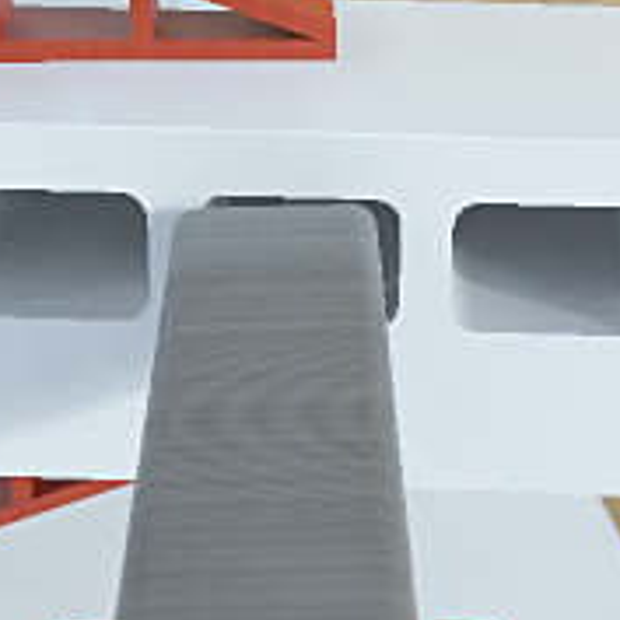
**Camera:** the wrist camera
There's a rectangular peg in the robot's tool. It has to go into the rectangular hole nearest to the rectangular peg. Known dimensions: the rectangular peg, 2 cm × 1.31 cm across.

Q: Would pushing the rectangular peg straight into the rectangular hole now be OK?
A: No. Swing the rectangular peg's tail end 3° left, pivoting on its tip. Roll it 2° clockwise, as seen from its tail end. Move the rectangular peg 2.2 mm right. Then guide it straight in.

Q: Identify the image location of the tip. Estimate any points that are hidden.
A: (277, 266)

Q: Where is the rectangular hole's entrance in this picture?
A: (299, 263)

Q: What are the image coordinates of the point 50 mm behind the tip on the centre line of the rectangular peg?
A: (272, 485)

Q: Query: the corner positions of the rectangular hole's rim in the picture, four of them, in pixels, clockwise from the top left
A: (197, 194), (402, 200), (398, 329), (200, 323)

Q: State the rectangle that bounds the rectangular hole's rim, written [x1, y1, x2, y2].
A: [197, 194, 402, 329]

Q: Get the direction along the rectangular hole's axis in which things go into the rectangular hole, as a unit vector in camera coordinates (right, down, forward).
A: [0.04, -0.54, 0.84]

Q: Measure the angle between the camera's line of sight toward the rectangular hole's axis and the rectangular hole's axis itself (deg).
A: 20°

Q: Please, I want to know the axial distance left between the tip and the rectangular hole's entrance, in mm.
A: 1.6 mm

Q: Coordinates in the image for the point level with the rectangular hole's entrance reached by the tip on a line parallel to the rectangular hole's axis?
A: (278, 261)

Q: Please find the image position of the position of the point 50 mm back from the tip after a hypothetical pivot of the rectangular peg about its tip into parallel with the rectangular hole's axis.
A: (234, 483)
